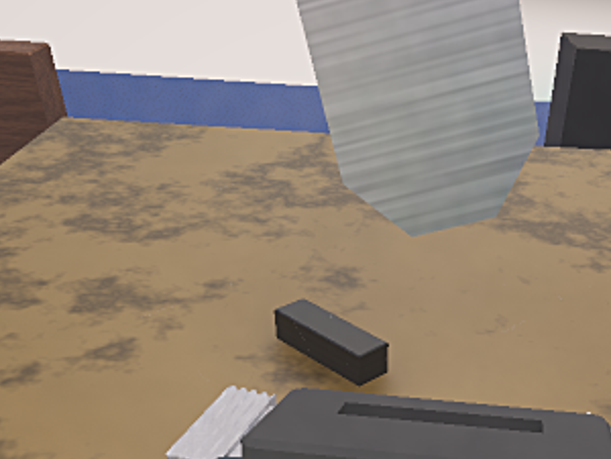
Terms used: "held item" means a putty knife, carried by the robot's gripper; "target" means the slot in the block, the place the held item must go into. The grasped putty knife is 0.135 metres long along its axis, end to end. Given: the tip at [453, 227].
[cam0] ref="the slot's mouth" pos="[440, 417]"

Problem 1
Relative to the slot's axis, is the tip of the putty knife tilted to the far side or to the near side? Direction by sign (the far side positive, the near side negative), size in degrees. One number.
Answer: -0.7
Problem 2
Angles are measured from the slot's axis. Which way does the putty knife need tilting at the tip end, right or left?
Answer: Left
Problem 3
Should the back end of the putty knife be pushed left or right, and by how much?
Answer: Right, 15.9°
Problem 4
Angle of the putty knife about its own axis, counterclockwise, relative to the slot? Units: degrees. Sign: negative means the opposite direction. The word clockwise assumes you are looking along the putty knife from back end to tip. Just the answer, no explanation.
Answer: 6.8
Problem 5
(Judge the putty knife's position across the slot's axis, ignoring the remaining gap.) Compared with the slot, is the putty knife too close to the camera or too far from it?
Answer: Too far
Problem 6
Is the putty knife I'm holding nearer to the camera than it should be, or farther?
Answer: It's farther than it should be.
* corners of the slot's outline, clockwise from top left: [345, 402], [542, 420], [542, 433], [336, 413]
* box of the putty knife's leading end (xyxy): [412, 216, 495, 237]
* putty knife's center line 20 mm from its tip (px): [417, 50]
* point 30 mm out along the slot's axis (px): [454, 182]
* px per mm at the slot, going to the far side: 2.4
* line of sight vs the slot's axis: 70.6°
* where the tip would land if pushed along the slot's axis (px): [442, 409]
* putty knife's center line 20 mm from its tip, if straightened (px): [464, 45]
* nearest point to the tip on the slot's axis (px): [452, 229]
